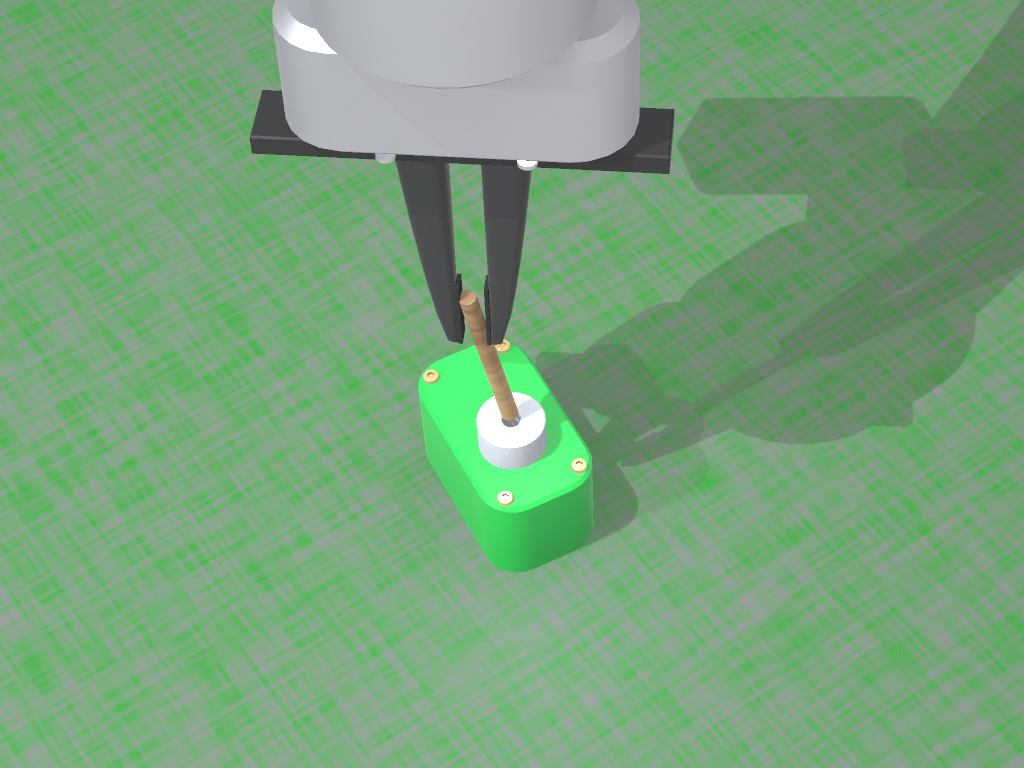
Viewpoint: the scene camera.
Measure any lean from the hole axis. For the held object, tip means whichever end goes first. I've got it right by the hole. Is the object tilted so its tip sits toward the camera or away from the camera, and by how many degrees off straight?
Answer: Tip away from the camera, 2.5°

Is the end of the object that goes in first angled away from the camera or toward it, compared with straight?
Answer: away

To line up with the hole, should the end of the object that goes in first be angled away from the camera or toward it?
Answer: toward

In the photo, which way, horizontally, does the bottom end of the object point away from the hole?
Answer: Right

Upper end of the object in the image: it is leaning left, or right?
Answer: left
